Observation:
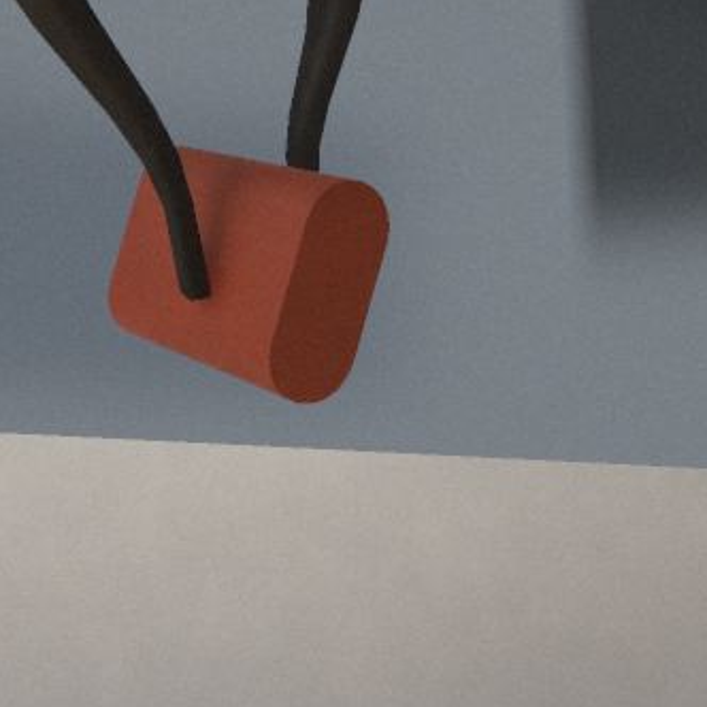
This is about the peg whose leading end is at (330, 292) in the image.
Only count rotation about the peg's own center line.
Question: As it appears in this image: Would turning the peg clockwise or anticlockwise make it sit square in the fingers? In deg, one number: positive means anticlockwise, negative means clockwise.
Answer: 17.9
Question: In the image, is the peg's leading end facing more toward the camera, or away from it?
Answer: toward
